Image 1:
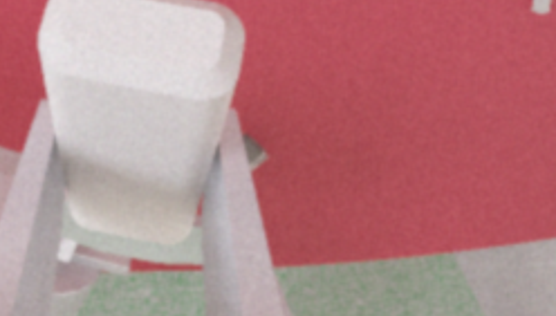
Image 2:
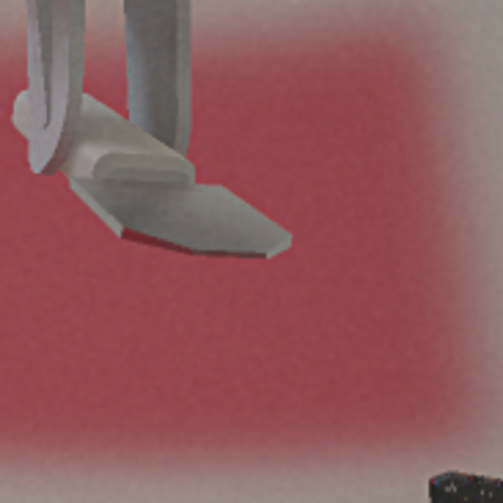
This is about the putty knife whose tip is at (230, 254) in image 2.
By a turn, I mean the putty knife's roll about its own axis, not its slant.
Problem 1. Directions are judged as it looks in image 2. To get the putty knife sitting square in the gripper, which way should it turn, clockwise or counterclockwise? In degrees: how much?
8° clockwise
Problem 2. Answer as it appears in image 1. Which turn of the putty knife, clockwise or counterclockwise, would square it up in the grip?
counterclockwise
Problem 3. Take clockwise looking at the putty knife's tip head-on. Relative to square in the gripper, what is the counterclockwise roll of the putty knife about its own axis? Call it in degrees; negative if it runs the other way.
8
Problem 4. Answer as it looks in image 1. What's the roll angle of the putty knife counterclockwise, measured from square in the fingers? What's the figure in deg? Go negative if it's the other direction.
-8
